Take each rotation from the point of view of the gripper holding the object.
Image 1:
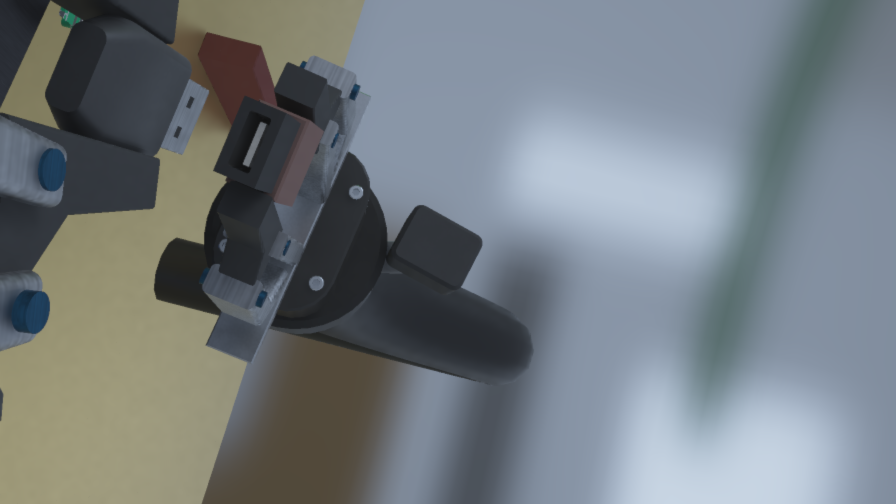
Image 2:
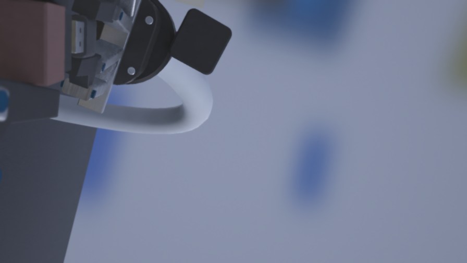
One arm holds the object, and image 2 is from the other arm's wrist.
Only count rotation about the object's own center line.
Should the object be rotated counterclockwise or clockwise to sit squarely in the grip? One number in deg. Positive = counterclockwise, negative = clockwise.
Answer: 16.3
